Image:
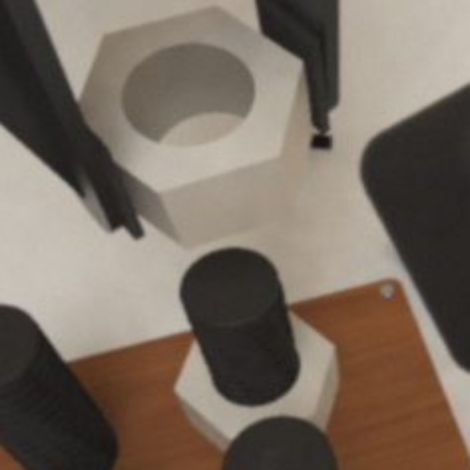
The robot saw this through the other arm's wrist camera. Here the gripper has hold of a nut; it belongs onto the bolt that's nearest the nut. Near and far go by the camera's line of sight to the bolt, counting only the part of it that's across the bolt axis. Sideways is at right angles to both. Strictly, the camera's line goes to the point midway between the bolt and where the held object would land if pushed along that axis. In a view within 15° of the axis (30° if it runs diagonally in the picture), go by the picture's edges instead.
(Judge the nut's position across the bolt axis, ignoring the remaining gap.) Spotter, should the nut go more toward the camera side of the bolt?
Yes
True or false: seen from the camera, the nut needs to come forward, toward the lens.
True
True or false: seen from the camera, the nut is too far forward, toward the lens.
False
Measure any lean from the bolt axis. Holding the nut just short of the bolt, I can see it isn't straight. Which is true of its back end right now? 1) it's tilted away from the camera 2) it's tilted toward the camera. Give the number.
2
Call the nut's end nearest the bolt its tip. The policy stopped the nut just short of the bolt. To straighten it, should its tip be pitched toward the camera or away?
Its tip should be pitched toward the camera.
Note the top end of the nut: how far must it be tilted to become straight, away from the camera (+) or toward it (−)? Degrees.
7.9°
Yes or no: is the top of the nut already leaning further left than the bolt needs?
yes
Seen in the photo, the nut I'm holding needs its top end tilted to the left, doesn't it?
No
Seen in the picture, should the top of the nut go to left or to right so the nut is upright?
right
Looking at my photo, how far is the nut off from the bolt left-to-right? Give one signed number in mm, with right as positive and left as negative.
+4.3 mm
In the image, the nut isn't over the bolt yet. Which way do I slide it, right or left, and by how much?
Left, 4.3 mm
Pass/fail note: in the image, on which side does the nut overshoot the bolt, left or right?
Right
